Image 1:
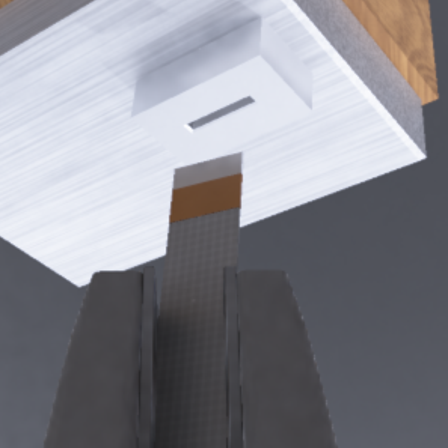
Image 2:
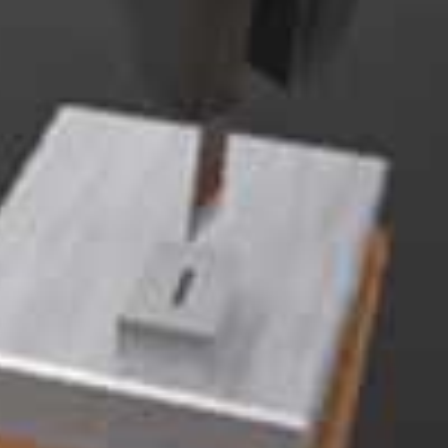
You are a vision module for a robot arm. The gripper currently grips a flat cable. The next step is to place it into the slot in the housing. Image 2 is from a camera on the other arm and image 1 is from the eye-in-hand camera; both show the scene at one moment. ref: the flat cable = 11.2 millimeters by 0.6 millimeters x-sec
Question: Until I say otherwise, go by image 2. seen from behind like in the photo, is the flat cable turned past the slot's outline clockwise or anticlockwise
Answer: clockwise

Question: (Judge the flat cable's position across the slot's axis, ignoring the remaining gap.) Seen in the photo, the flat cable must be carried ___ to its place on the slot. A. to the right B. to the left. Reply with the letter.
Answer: B

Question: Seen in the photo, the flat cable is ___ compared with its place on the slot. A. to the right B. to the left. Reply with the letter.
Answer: A

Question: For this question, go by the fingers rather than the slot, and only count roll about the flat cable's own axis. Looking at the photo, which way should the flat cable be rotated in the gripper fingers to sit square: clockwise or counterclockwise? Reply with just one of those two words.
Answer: clockwise

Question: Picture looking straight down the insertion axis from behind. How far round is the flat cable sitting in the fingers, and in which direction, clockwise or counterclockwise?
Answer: 27° counterclockwise
